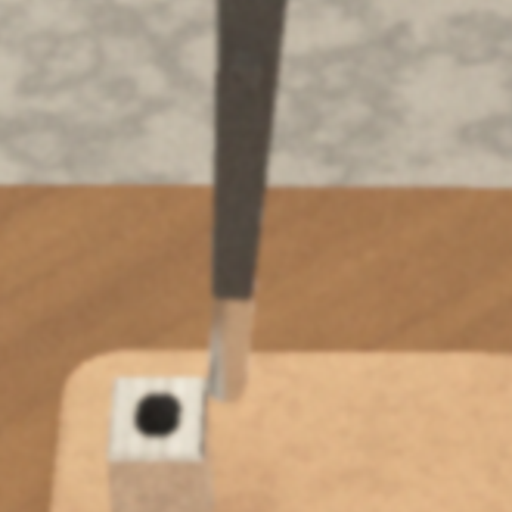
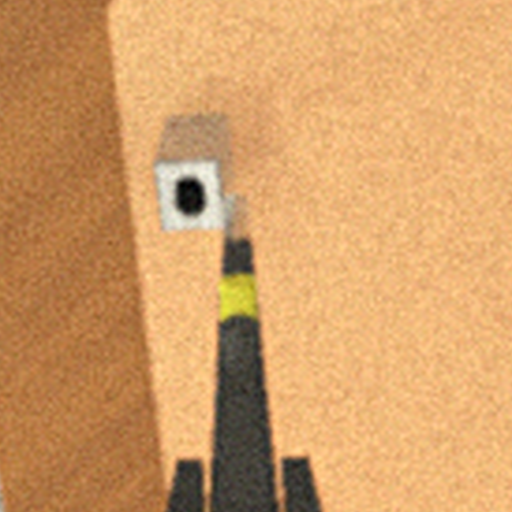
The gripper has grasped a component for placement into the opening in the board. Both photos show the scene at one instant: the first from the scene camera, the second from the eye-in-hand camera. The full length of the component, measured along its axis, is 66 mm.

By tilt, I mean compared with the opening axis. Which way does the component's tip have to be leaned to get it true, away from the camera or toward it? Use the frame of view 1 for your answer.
Toward
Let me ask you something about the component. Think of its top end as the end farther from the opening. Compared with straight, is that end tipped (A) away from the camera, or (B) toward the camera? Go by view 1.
B
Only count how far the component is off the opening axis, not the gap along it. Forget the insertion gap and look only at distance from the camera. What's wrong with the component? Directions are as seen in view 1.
Too close to the camera.
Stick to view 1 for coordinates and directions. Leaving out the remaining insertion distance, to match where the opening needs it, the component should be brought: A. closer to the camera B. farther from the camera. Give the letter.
B
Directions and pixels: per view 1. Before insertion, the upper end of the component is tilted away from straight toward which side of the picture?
Right
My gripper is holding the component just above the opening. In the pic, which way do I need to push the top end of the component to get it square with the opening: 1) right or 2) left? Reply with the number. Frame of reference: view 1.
2
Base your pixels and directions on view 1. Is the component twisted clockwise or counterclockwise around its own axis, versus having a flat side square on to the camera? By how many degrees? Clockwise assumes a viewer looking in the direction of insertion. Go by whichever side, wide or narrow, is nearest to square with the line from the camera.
3° clockwise
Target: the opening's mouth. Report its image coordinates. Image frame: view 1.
[158, 414]
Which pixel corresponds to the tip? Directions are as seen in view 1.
[227, 382]
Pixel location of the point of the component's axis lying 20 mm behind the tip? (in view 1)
[241, 188]
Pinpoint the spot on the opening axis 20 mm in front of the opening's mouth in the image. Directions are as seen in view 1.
[145, 217]
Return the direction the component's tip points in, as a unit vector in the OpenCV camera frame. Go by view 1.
[-0.08, 0.66, 0.74]
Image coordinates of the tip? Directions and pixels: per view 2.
[236, 210]
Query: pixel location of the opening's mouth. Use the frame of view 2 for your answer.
[189, 196]
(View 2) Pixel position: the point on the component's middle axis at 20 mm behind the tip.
[238, 308]
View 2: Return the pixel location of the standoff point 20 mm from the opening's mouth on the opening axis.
[169, 284]
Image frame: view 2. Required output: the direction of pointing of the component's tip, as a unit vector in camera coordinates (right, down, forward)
[0.00, -0.42, 0.91]
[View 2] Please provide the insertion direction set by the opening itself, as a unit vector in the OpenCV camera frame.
[0.08, -0.39, 0.91]
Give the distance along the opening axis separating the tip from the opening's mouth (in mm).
4
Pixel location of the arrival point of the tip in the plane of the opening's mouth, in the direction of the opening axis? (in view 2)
[239, 195]
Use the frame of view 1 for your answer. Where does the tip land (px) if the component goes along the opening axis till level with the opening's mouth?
[228, 417]
